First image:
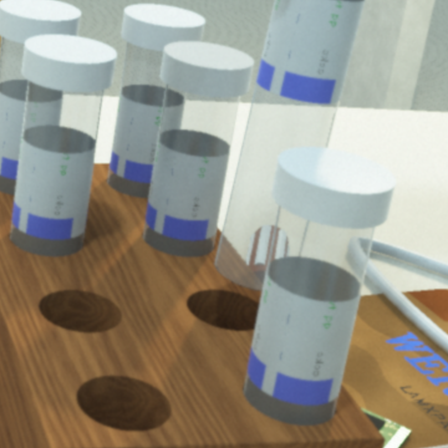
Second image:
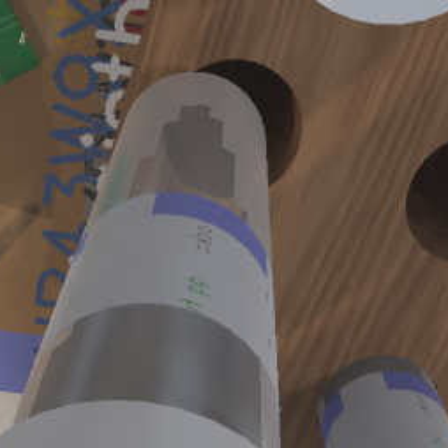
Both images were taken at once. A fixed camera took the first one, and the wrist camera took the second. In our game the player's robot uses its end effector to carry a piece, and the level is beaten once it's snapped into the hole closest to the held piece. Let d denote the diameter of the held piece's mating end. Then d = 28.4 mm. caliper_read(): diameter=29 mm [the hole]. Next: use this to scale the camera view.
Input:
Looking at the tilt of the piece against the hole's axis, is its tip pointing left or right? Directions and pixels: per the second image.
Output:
Right
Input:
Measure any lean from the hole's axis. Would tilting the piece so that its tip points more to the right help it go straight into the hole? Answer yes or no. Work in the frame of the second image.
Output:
no
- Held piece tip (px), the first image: (253, 274)
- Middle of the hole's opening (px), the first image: (227, 309)
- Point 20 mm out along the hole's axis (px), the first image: (236, 259)
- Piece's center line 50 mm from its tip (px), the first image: (285, 143)
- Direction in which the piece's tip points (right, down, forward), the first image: [-0.17, 0.95, 0.27]
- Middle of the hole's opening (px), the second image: (232, 131)
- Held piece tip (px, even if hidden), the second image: (193, 144)
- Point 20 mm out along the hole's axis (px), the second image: (237, 160)
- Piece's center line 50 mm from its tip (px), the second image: (178, 238)
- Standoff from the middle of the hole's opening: 13.1 mm
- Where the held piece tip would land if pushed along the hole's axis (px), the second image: (192, 126)
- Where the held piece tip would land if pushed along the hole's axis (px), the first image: (247, 307)
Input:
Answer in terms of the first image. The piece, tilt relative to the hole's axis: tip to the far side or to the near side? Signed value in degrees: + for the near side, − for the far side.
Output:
2
